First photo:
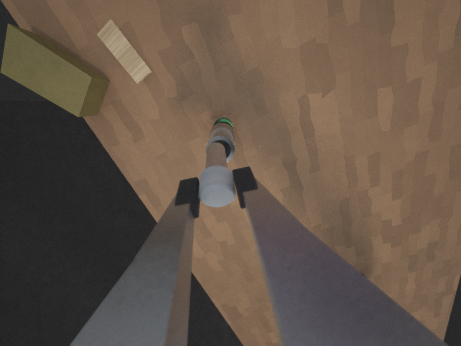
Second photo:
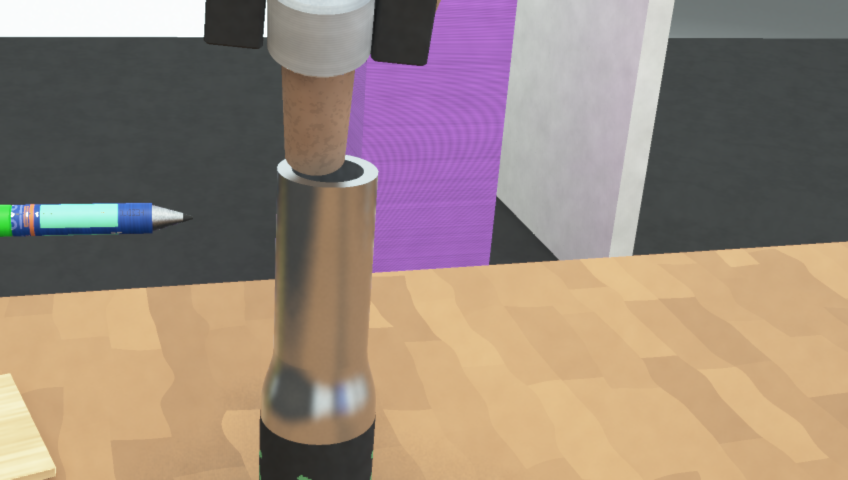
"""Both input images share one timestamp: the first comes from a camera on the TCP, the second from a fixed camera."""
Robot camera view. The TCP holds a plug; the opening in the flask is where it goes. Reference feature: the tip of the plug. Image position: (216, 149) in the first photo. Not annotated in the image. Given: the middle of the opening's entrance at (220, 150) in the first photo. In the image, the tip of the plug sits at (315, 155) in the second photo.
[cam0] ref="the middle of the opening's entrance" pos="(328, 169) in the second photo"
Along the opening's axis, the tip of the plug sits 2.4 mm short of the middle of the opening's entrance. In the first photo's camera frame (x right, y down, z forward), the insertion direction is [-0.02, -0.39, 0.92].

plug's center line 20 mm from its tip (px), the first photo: (216, 169)
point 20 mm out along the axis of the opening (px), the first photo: (219, 159)
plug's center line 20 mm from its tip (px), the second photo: (318, 74)
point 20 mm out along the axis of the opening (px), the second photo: (332, 72)
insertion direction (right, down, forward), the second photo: [-0.07, 0.91, 0.40]
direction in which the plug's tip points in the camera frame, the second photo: [-0.10, 0.70, 0.71]
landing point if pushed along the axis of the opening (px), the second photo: (314, 166)
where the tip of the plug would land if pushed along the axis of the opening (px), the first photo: (216, 148)

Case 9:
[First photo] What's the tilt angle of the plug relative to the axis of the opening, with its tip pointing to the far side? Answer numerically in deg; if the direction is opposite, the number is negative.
-21

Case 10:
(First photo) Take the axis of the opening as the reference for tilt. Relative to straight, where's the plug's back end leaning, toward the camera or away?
It's leaning away from the camera.

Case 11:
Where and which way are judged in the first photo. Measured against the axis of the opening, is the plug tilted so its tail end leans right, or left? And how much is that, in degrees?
7° right

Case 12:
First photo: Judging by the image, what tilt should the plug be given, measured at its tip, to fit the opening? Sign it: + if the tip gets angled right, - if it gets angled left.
7°
